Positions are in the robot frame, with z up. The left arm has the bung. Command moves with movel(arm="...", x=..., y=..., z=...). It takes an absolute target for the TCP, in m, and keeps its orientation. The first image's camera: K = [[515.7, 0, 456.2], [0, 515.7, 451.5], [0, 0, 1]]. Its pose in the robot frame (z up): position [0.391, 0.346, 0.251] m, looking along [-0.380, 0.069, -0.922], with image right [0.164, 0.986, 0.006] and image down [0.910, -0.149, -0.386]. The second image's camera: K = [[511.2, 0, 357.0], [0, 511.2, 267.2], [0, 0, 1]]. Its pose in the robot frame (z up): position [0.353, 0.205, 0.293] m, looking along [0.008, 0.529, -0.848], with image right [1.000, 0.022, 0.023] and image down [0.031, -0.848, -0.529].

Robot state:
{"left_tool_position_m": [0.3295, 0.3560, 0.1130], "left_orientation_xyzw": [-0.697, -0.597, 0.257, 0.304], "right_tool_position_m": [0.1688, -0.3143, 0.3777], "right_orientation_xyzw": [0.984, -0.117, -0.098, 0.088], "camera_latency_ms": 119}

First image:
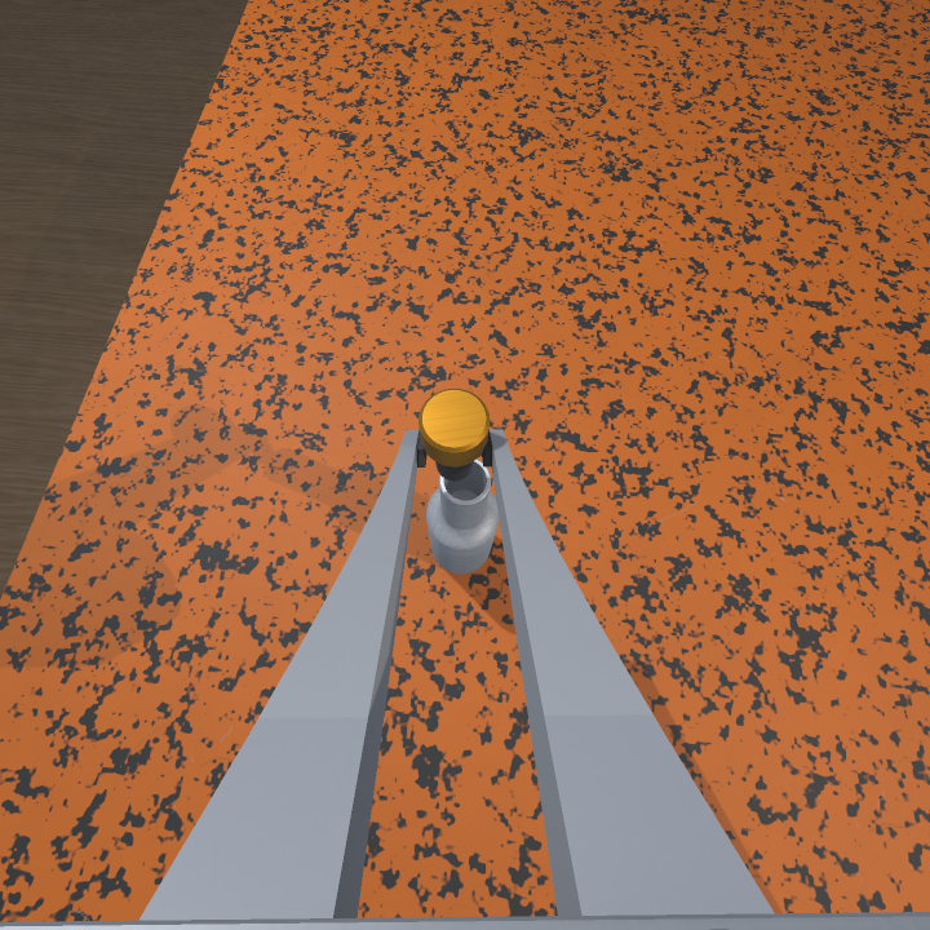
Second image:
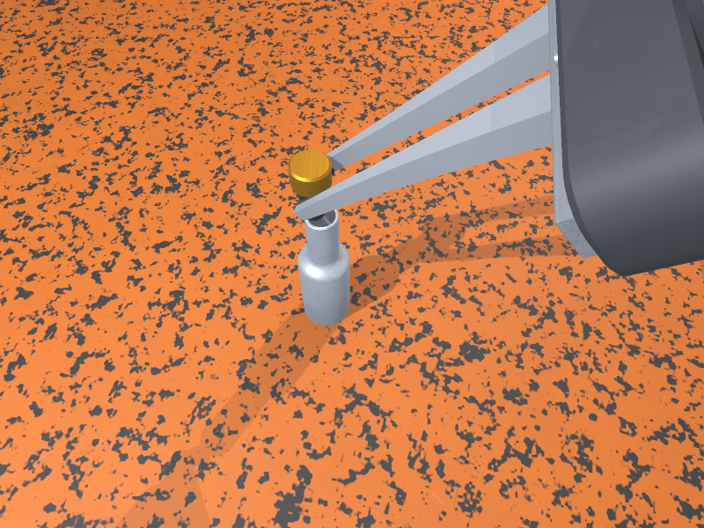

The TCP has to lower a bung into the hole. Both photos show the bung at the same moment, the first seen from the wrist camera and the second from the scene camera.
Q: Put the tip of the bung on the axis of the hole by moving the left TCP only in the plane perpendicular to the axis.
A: movel(arm="left", x=0.3329, y=0.3590, z=0.1130)
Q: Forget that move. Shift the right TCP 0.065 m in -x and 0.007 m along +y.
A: movel(arm="right", x=0.1038, y=-0.3073, z=0.3777)
